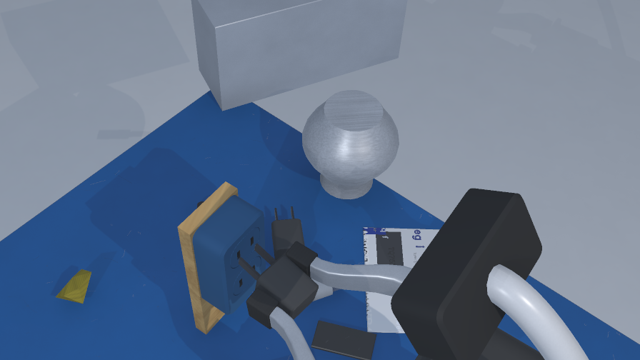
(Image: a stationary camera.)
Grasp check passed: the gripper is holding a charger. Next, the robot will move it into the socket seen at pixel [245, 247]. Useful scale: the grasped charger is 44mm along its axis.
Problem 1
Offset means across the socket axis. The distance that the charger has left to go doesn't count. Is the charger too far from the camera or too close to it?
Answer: Too close to the camera, by 24 mm.
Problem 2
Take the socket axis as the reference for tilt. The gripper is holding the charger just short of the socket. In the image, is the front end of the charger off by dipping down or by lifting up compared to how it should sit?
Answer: up
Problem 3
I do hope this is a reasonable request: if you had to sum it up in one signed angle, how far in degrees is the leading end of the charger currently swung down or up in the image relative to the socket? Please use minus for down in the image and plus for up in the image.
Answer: +10°
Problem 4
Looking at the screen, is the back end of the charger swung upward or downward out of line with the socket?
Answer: downward
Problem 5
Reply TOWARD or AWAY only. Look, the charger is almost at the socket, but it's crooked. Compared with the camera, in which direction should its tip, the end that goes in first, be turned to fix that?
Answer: AWAY
